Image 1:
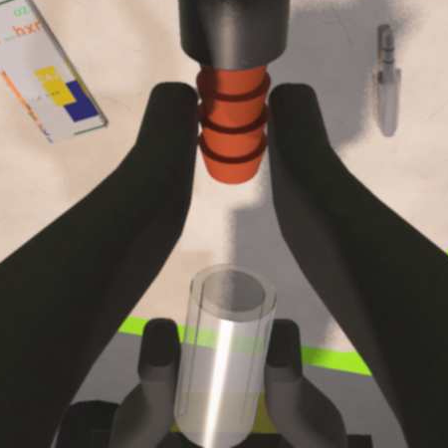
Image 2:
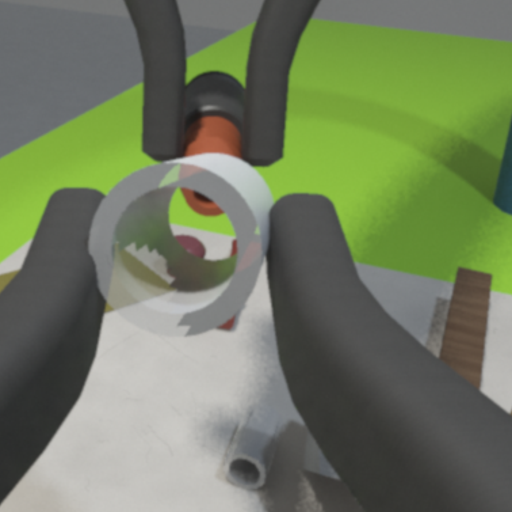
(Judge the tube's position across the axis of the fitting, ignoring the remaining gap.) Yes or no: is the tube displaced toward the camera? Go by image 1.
Yes
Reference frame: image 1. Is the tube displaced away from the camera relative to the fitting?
No
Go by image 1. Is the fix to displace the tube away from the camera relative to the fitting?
Yes
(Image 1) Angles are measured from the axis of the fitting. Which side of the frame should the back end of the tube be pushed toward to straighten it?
Right
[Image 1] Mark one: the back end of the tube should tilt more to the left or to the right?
right
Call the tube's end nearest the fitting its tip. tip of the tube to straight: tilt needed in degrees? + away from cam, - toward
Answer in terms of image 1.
-18°
